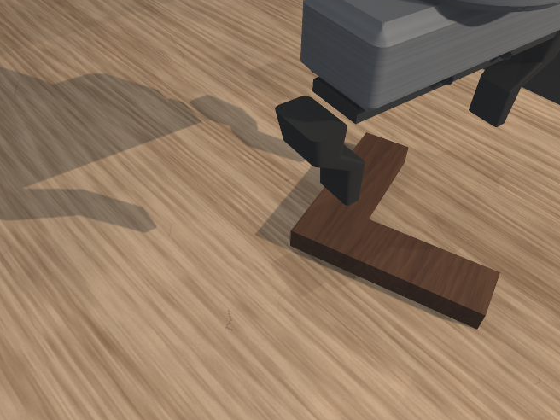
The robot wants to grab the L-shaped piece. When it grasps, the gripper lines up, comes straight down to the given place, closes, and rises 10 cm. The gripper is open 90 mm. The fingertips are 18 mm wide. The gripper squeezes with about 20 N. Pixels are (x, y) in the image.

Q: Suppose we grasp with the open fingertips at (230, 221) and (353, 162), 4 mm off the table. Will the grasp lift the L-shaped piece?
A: No
